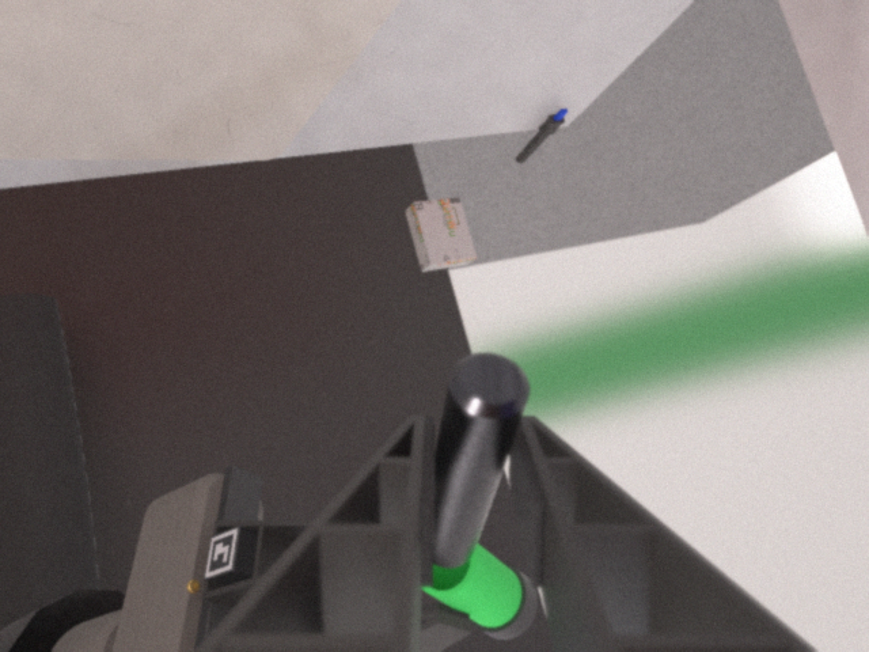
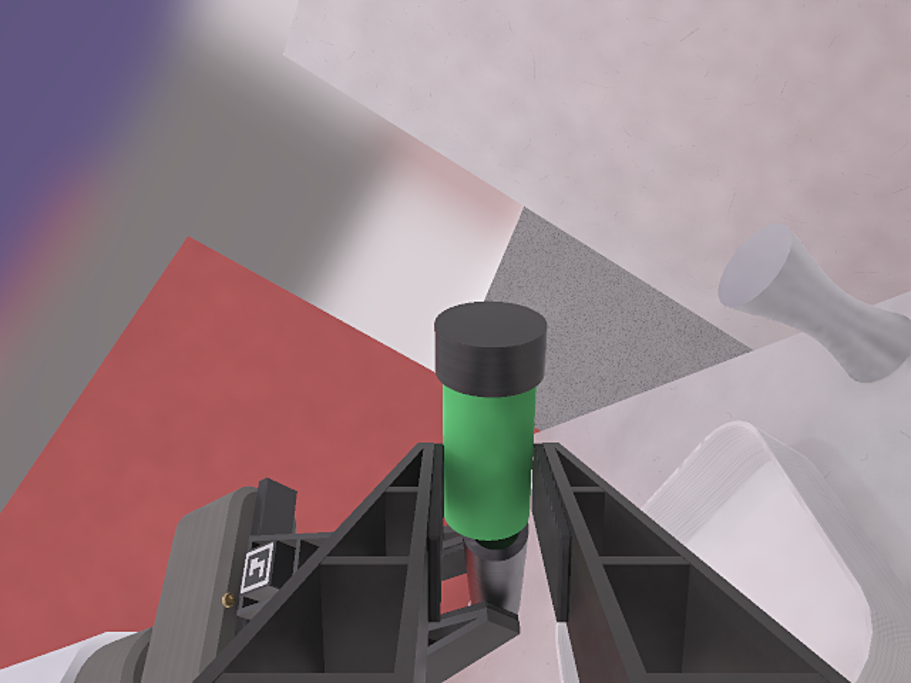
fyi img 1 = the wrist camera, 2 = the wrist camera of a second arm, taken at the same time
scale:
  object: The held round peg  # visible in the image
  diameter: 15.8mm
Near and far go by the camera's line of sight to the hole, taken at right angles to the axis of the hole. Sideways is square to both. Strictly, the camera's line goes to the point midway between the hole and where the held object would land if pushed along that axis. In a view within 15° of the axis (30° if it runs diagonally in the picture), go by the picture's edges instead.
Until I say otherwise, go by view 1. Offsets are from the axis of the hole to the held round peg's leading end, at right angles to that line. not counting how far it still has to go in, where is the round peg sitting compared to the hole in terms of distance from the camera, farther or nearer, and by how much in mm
nearer, 2 mm
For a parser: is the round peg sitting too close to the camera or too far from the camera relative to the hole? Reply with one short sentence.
It is too close to the camera.
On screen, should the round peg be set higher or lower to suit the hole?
lower
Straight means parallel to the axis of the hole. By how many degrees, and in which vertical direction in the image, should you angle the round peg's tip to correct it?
22.1° up
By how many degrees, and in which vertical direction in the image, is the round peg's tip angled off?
22.1° down
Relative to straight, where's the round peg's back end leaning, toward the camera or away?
It's leaning toward the camera.
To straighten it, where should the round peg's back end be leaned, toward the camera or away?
It should be leaned away from the camera.
